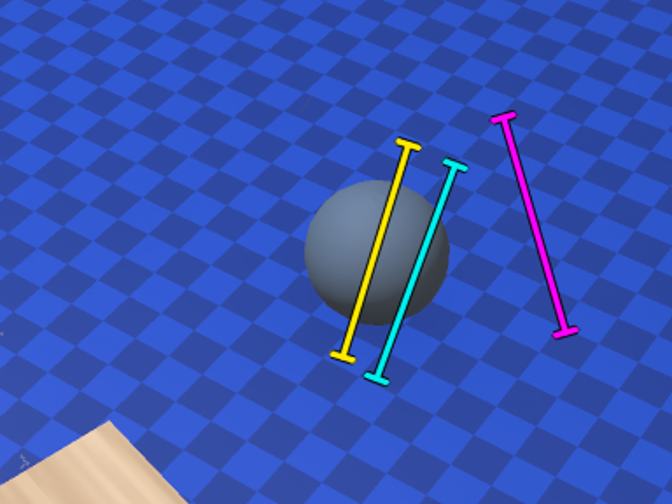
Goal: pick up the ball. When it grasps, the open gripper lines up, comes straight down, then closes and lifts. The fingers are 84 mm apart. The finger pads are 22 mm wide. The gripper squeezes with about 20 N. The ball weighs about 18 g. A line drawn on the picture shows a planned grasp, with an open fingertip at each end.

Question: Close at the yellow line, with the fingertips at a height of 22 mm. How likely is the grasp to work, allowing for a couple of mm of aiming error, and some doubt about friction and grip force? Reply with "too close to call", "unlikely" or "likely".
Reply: likely
